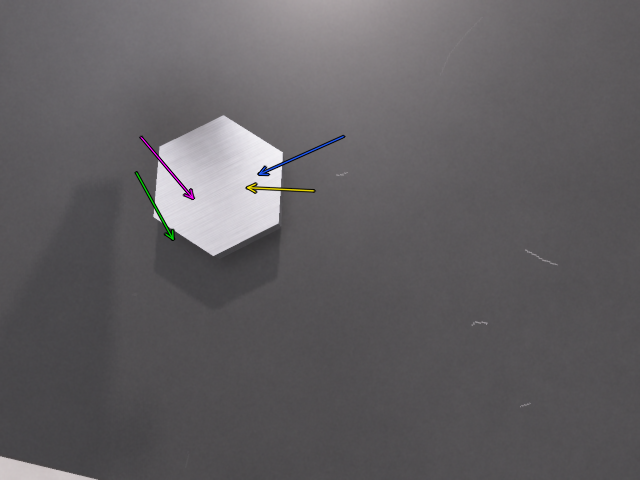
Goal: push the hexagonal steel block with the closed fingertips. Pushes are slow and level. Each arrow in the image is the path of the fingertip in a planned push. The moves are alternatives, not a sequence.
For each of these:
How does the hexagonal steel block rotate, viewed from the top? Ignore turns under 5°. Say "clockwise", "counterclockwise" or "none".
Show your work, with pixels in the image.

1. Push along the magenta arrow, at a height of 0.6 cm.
Center of mass: [221, 188]
Path: [141, 137] to [192, 198]
Looking along the push, its line passes 1.5 cm right of the center of mass.
Pushing on the right turns it counterclockwise.
Answer: counterclockwise

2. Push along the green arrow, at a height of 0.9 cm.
Center of mass: [221, 188]
Path: [136, 172] to [173, 239]
Looking along the push, its line passes 3.5 cm right of the center of mass.
Pushing on the right turns it counterclockwise.
Answer: counterclockwise
